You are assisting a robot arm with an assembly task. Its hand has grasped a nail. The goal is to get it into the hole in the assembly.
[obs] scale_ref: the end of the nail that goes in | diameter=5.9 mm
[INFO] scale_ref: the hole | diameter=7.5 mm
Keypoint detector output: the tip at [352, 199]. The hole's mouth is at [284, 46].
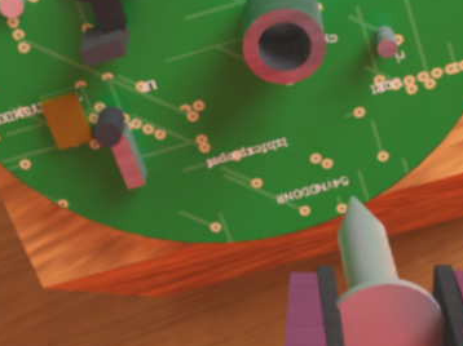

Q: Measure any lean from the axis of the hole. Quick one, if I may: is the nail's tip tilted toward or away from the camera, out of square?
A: Away

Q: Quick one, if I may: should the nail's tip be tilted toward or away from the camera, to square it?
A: Toward

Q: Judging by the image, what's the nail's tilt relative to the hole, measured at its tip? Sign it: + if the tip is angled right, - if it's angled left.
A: -1.6°

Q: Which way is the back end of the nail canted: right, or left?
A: It's canted right.

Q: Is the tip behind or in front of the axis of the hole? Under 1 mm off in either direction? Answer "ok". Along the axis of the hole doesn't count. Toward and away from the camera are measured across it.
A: behind

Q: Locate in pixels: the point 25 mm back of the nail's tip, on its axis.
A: [381, 317]

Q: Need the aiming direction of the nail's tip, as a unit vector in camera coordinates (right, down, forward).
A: [-0.04, -0.33, 0.94]

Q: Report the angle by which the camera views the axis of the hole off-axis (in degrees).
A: 25.3°

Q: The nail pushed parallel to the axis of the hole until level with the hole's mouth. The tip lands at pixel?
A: [341, 136]
